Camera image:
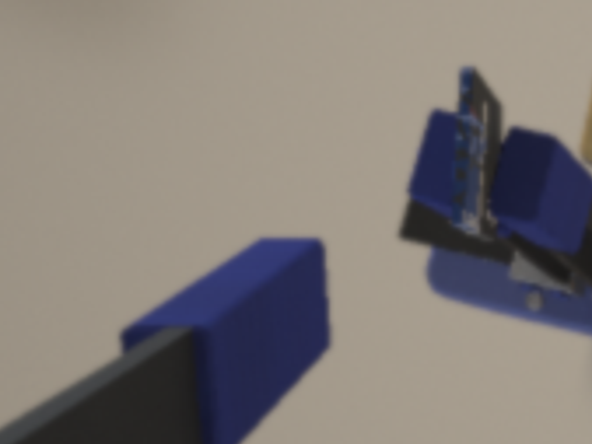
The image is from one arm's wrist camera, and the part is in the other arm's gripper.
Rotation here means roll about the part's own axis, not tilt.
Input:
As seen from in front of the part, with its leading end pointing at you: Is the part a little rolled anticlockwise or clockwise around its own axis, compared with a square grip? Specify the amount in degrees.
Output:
Anticlockwise, 12.1°
